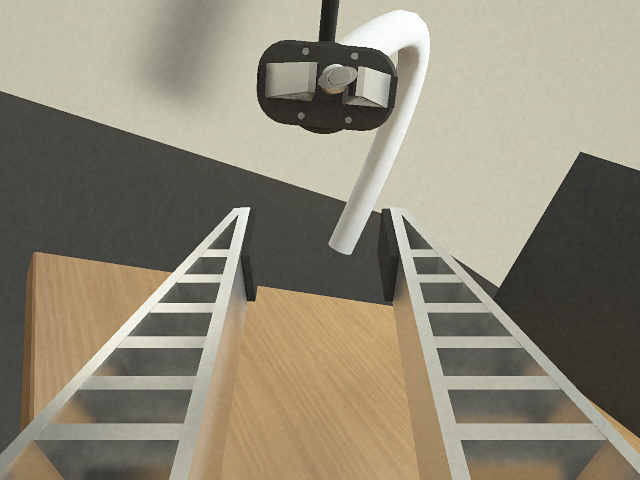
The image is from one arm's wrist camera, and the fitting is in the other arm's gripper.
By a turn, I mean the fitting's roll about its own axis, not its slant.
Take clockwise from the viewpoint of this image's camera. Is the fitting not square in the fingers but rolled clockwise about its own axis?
No
